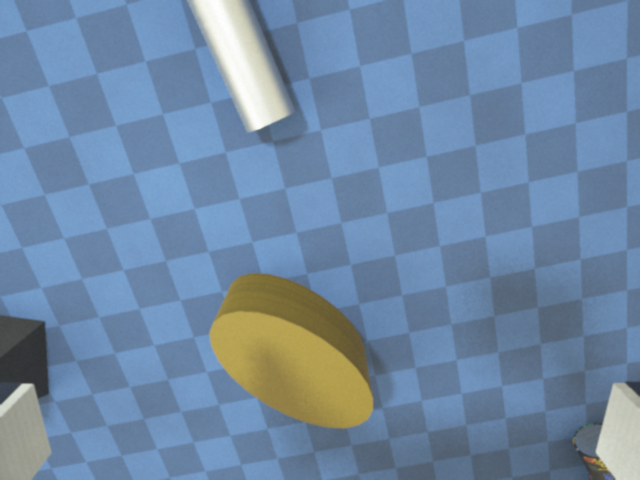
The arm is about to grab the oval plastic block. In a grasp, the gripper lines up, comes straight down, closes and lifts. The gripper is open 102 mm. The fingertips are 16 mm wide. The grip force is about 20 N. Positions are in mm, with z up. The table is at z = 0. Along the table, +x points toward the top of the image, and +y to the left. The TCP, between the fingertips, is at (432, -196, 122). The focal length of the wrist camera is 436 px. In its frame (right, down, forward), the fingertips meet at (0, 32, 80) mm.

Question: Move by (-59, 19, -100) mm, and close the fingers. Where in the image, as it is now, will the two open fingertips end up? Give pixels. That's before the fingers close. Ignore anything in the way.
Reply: (164, 366) and (394, 366)

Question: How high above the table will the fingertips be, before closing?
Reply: 22 mm

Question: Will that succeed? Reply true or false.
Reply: true
